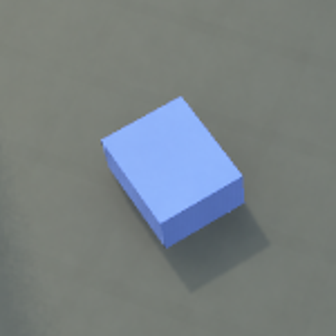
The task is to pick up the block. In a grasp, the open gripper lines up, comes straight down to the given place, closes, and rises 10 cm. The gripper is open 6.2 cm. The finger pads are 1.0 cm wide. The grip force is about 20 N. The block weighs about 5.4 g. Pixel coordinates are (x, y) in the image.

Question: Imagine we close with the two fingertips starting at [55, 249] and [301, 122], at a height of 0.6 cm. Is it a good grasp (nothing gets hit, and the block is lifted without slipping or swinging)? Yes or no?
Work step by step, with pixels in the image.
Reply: Way in: clear.
The fingers overlap it by 0.6 cm from their tips.
Width at the pads: 2.0 cm
Once gripped, the pads press on it head-on.
Weight: about 5.4 g
Center of mass: [173, 171], 0.4 cm horizontally from the middle of where it's gripped
The pads can hold that.
Answer: Yes
